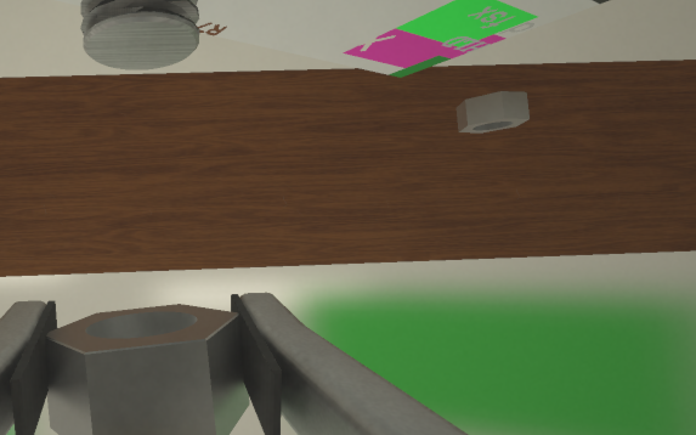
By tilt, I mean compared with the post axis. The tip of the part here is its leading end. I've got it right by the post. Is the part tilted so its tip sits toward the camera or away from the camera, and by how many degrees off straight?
Tip toward the camera, 4°
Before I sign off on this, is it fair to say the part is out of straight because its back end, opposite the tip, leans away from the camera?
Yes
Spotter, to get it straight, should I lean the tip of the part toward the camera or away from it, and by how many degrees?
Away from the camera, 4°
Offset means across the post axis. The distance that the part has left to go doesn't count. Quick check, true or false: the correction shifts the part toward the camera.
True
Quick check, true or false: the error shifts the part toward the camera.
False
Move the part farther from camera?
No
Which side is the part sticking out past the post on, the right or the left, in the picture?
left
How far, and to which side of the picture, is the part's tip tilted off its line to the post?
4° to the left
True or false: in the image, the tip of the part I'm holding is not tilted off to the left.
False
